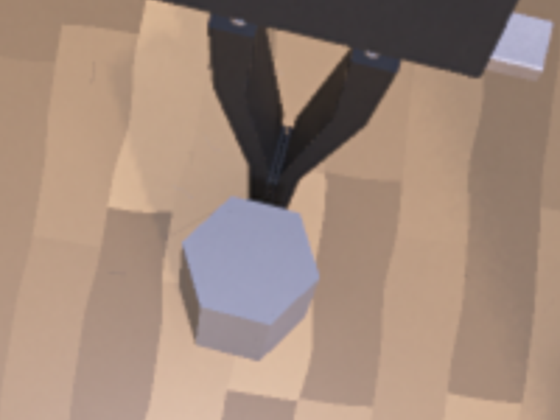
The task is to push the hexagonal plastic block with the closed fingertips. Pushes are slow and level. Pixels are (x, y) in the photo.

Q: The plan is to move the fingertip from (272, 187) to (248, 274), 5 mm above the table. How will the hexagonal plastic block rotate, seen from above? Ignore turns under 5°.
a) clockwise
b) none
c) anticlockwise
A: b
